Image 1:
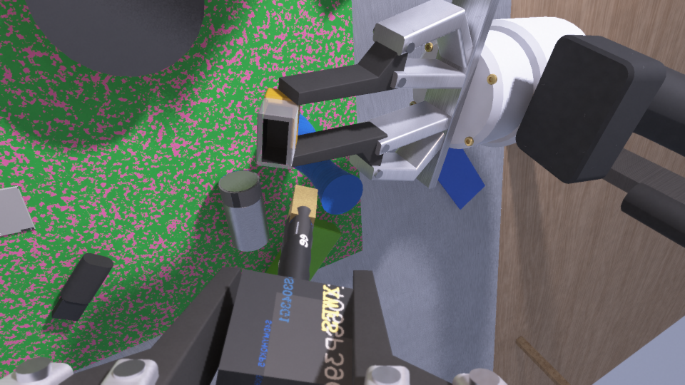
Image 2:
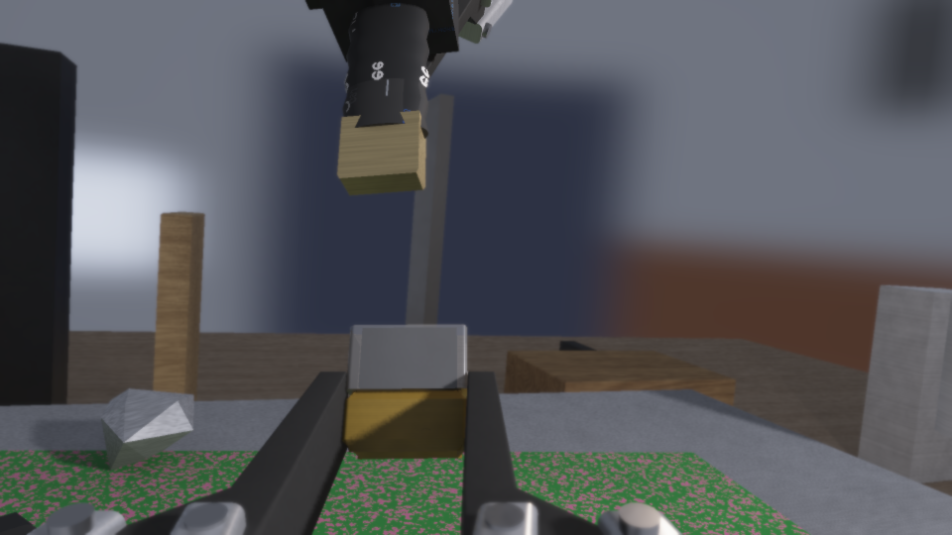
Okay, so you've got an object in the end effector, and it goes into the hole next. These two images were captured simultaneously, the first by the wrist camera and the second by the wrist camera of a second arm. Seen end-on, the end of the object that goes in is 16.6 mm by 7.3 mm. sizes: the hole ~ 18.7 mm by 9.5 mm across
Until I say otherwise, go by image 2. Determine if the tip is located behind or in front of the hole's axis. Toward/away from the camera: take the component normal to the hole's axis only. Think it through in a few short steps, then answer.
Image 2: tip at (382, 184), hole at (411, 335)
Image 1: tip at (301, 205), hole at (274, 142)
Let g be the gap along the axis, d the offset away from image 2's camera, and s the offset to the right in image 2
s ≈ -7.4 mm
In image 2 it looks 30.6 mm out along the axis: 0.95 g - 0.31 d - 0.01 s = 30.6
In image 1 it looks 14.3 mm across the axis (right is positive): -0.95 d - 0.32 s = 14.3
Solving: g = 28.0 mm, d = -12.6 mm
Final answer: in front
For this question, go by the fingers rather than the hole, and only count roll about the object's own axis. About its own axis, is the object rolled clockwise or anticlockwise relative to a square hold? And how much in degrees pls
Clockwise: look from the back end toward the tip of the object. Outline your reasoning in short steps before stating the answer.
Across its tip, its midline runs from (344, 187) to (419, 181)
Square in the fingers, that would run from (342, 182) to (420, 186)
So it's rolled about 15° clockwise
Final answer: 15° clockwise
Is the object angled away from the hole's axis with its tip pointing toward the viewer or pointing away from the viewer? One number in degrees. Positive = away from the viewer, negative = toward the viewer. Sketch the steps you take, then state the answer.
Tip at (382, 184)
30 mm back along its center line: (387, 68)
If it were straight, that would be at (388, 70)
The difference has a component of 2.2 px toward the viewer
At about 3.14 px/mm, that's 2.2 / 3.14 = 0.7 mm
Its back end leans asin(0.7 / 30) = 1° that way, so its tip points away from the viewer
Final answer: 1
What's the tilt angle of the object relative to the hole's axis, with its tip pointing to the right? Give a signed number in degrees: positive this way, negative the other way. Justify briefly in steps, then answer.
Tip at (382, 184)
30 mm back along its center line: (387, 68)
If it were straight, that would be at (388, 70)
The difference has a component of 1.7 px to the left
At about 4.52 px/mm, that's 1.7 / 4.52 = 0.4 mm
Its back end leans asin(0.4 / 30) = 1° that way, so its tip points to the right
Final answer: 1
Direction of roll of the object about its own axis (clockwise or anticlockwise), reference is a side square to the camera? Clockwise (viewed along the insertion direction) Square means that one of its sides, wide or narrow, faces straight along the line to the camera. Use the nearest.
clockwise
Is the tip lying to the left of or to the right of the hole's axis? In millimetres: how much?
7.4 mm left
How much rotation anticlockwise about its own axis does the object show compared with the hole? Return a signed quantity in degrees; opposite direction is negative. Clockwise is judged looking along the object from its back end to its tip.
-7
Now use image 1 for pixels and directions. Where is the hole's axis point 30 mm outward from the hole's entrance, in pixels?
(260, 189)
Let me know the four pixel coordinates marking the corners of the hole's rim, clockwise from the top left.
(262, 118), (289, 122), (285, 164), (261, 161)
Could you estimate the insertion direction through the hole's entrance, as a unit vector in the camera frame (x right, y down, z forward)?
[0.02, -0.60, 0.80]
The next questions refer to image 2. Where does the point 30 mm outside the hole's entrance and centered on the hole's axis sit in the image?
(415, 208)
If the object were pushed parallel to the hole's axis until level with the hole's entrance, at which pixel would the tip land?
(374, 312)
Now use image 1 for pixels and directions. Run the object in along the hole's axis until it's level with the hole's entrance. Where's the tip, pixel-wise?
(309, 160)
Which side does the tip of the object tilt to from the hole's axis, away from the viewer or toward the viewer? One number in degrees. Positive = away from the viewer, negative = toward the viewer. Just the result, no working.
0
